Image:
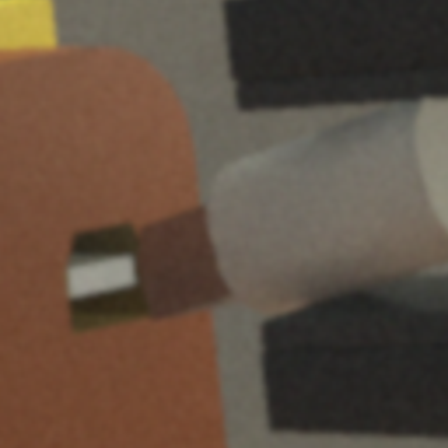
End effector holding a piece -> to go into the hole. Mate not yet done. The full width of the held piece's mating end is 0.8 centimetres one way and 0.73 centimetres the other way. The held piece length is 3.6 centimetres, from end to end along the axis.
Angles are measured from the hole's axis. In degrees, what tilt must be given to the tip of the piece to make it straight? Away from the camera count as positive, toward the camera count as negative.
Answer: -2°
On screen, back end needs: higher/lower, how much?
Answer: Lower, 13°
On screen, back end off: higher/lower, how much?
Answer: Higher, 13°
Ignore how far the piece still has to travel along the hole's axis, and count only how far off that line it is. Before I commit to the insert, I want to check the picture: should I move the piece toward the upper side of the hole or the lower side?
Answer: Move it toward the lower side in the picture.
